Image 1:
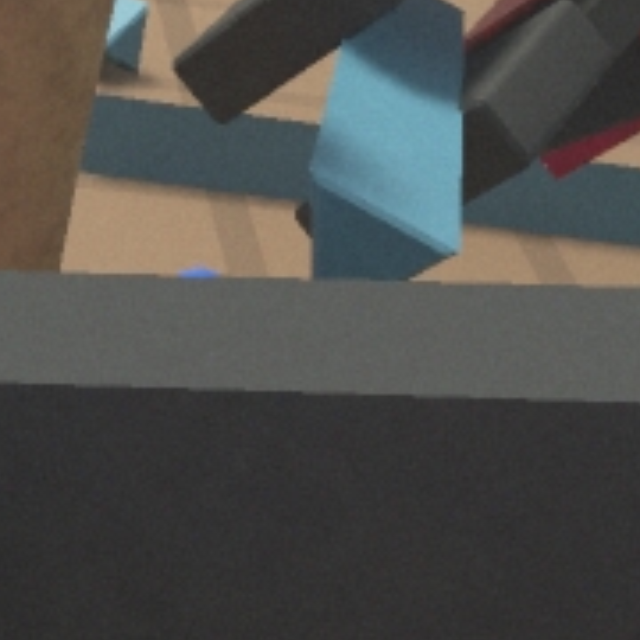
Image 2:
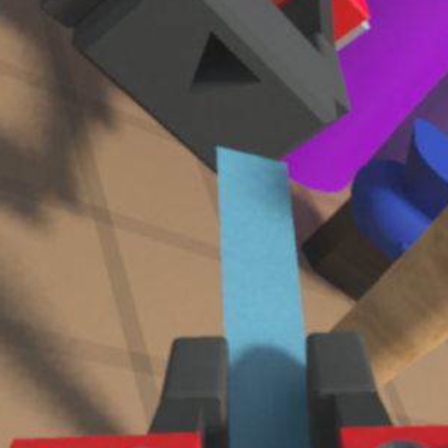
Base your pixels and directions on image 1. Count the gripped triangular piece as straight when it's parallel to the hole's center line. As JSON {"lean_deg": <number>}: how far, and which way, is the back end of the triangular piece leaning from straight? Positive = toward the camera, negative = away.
{"lean_deg": -2}
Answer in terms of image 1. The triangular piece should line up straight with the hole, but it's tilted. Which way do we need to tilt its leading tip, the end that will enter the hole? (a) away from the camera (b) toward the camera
a
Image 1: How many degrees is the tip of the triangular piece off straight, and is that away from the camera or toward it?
2°, toward the camera
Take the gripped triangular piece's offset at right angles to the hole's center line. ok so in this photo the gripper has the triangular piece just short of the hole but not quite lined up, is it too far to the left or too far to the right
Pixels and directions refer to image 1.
too far to the left
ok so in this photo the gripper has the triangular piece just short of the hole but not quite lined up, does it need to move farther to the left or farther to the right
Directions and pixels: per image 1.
farther to the right
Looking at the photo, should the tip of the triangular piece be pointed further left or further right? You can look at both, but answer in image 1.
It should be pointed further left.
